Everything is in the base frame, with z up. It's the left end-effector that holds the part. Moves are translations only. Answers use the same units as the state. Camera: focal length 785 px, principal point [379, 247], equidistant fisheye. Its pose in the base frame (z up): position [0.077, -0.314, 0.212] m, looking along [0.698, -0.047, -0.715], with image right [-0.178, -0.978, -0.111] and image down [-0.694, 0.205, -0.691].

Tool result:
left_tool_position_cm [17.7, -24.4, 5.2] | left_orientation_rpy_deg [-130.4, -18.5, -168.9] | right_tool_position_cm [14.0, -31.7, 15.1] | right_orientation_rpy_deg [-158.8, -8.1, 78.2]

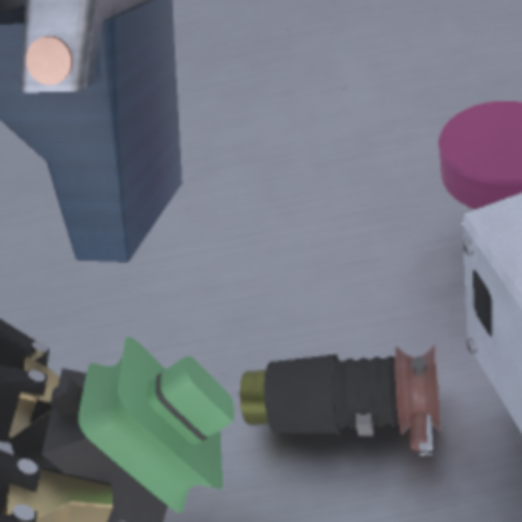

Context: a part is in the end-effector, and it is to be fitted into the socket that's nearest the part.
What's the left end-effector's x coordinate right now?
17.7 cm
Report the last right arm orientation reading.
[-158.8, -8.1, 78.2]
